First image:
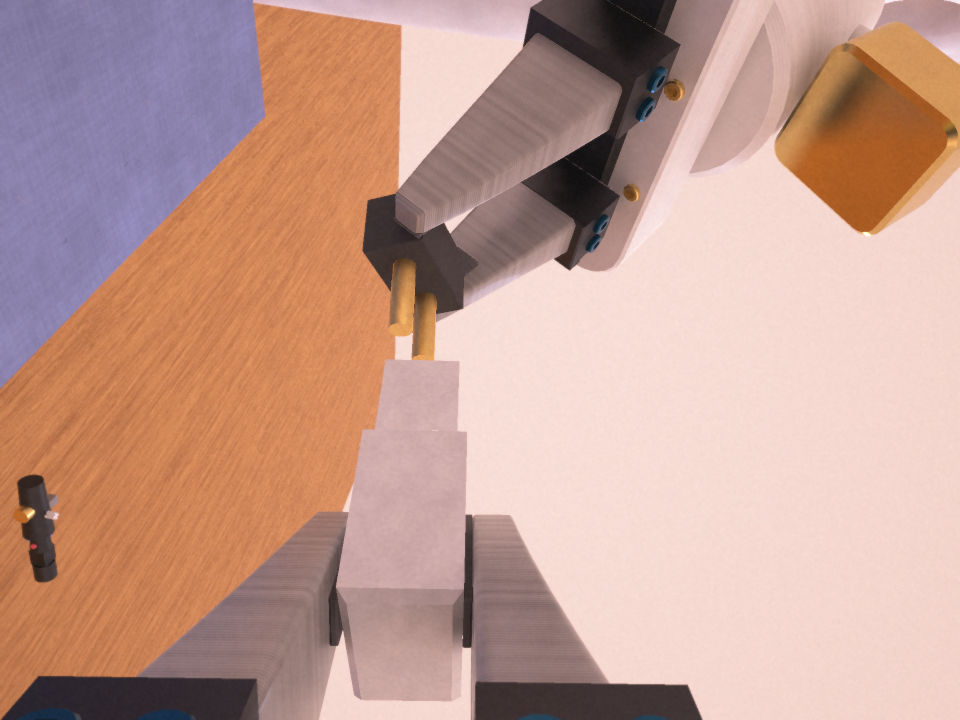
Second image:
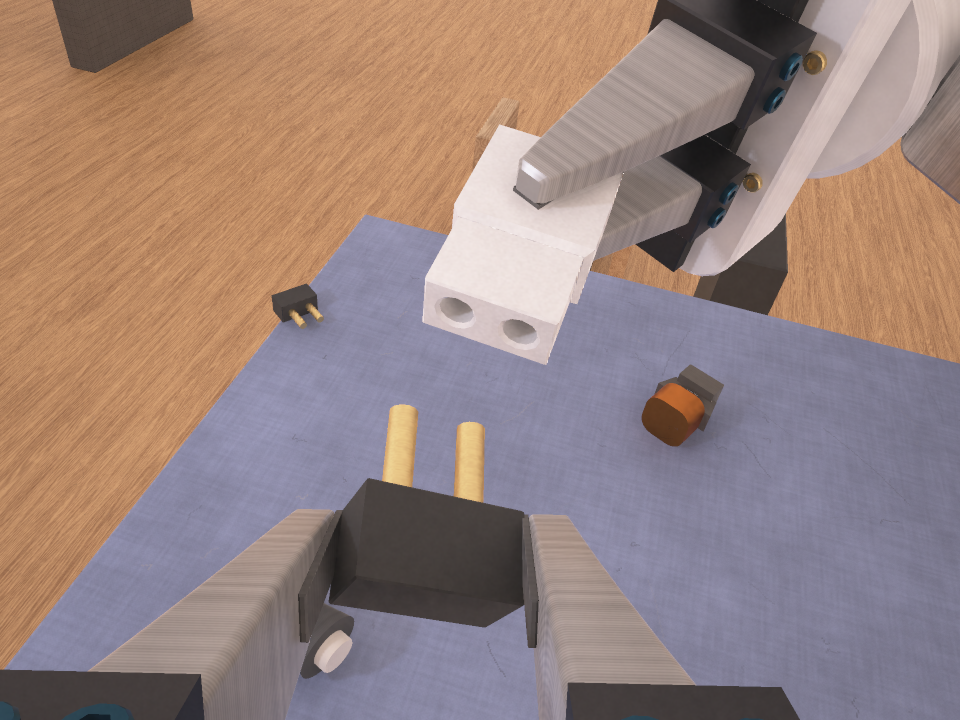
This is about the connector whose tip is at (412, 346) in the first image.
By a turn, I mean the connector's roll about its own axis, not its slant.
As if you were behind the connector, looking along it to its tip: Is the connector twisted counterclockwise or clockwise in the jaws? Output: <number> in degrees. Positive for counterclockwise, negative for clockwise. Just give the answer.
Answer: -24.5
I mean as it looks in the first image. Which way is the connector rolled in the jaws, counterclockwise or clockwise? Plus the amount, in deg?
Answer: counterclockwise, 24.5 degrees
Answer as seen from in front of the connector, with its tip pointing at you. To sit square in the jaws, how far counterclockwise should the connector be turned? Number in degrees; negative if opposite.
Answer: -24.5
